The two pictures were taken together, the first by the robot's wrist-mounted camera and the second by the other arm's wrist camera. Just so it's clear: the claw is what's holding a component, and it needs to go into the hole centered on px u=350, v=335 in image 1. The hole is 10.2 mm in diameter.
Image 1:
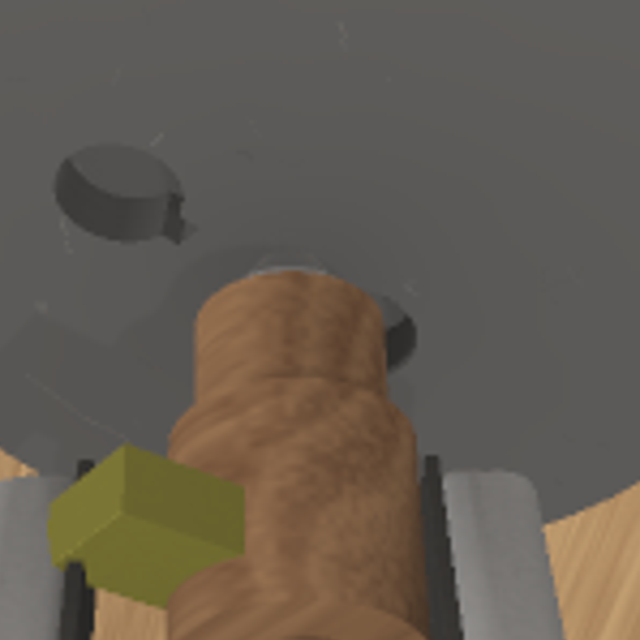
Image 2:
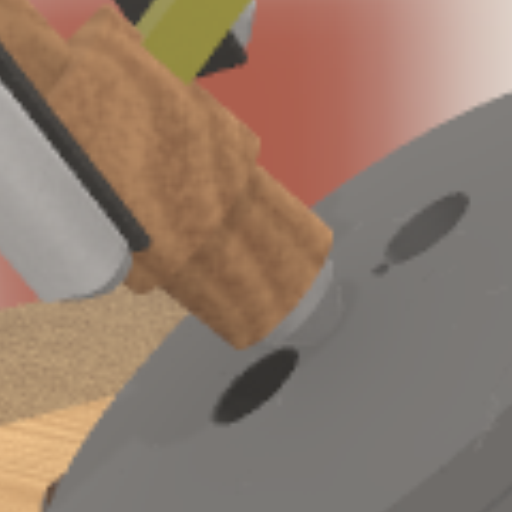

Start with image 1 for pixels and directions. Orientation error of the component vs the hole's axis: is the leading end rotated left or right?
Left
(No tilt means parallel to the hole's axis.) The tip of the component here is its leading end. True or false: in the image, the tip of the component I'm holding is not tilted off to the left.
False
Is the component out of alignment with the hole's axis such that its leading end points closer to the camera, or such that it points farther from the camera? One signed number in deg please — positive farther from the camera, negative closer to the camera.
-8
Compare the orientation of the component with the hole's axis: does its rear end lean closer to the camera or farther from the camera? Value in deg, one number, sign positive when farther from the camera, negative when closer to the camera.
8
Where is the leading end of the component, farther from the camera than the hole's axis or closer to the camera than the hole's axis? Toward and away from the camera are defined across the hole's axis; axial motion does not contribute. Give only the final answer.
Closer
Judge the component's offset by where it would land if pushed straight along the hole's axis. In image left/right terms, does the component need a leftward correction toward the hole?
No
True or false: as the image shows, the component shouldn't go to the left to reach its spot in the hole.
True
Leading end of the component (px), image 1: (288, 269)
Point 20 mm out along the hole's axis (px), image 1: (329, 531)
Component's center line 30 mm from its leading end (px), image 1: (296, 616)
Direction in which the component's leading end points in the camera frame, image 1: [-0.01, -0.78, 0.63]
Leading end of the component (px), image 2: (325, 324)
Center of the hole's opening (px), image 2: (254, 386)
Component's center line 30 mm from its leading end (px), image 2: (76, 115)
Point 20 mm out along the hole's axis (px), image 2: (120, 228)
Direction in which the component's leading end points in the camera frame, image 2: [0.73, 0.52, 0.44]
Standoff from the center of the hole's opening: 1 mm
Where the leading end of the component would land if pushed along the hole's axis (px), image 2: (330, 331)
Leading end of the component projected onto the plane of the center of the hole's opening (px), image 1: (289, 261)
